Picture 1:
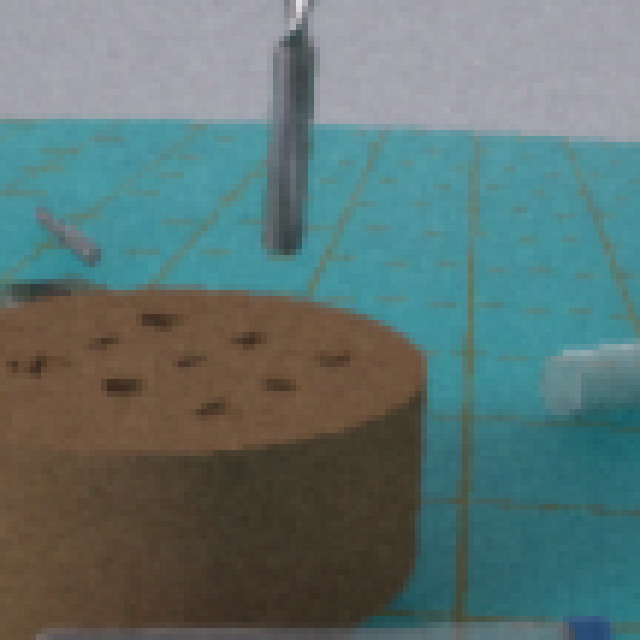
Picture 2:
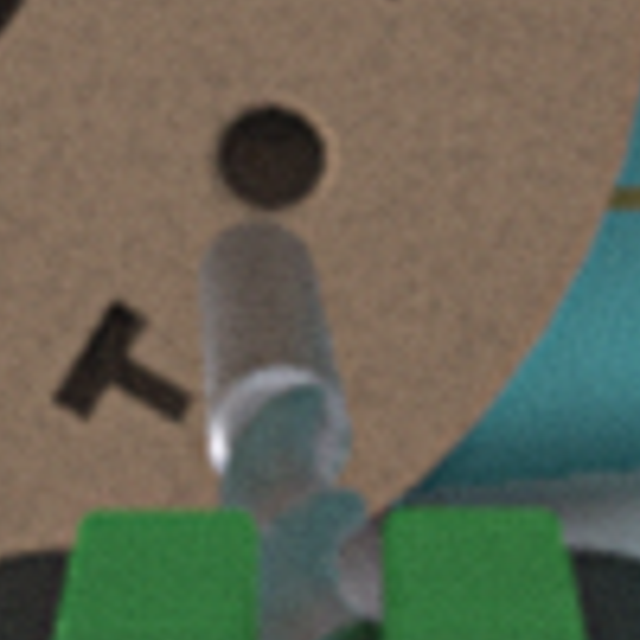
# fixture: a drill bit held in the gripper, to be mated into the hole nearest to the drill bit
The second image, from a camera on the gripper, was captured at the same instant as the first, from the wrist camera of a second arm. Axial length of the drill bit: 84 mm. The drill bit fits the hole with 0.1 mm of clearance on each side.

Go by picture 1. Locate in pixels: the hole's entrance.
(285, 384)

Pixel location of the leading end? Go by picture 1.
(282, 249)

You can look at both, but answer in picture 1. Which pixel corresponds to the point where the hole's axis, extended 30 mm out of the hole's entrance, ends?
(287, 228)

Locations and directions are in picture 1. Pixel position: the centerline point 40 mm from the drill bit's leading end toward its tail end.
(297, 29)

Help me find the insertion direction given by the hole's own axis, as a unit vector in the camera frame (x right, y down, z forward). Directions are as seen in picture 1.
[-0.03, 0.92, 0.38]

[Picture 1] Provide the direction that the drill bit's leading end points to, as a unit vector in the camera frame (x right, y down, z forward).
[-0.08, 0.93, 0.35]

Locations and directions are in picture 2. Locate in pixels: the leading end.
(256, 275)

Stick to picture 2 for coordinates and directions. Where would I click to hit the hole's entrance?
(272, 159)

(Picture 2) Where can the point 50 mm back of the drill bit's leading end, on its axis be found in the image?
(292, 511)

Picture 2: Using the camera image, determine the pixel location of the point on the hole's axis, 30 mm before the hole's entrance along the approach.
(270, 271)

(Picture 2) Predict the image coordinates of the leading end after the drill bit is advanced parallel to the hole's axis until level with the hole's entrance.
(259, 177)

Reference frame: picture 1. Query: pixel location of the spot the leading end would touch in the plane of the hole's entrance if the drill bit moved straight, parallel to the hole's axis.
(279, 386)

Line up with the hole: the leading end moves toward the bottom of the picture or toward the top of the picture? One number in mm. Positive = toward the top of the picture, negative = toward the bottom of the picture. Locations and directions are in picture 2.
1

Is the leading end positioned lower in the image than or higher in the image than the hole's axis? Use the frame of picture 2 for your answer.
Lower

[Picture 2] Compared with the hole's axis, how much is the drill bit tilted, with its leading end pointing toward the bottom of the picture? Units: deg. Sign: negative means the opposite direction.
1.8

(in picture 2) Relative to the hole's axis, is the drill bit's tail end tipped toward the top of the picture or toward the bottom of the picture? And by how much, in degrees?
Up, 1.8 degrees

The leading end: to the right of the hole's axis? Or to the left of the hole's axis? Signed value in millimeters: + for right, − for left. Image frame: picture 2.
-1

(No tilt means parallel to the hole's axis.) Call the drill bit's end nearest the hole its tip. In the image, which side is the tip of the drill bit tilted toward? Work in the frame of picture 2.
Left

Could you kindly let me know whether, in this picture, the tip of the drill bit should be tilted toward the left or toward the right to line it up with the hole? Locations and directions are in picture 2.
The tip should be tilted toward the right.
